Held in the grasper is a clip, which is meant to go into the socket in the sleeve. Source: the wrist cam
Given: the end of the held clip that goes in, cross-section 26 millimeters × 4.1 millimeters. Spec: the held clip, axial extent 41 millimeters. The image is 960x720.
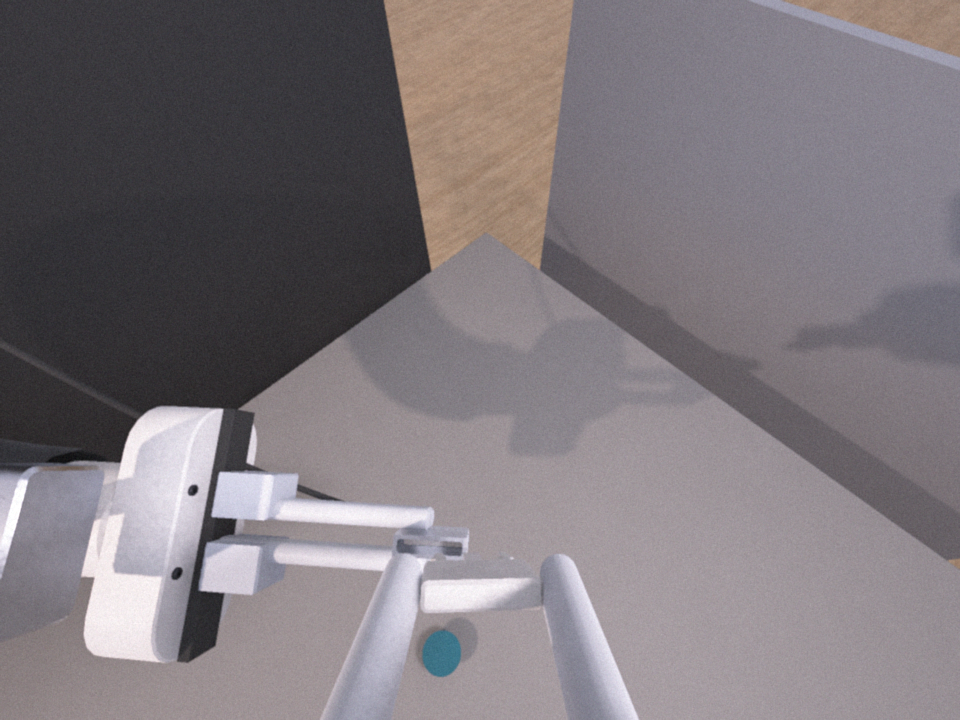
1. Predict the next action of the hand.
Swing the clip's rear end 6° to the left, pivoting on its leading end. Twist it 3° clockwise, as seen from its rear end. Move the clip 18 mm to the left and 4 mm toward the bottom of the picture. Then push it straight in.
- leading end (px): [470, 559]
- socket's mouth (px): [429, 547]
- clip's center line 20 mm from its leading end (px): [475, 574]
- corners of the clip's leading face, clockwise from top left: [434, 552], [505, 551], [505, 565], [434, 566]
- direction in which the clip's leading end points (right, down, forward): [-0.11, 0.23, 0.97]
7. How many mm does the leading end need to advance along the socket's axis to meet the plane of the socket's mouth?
Unclear when looking along the axis: about 29 to 51 mm. A side view would settle it.
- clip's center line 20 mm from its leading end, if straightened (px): [468, 574]
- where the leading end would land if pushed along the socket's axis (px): [473, 537]
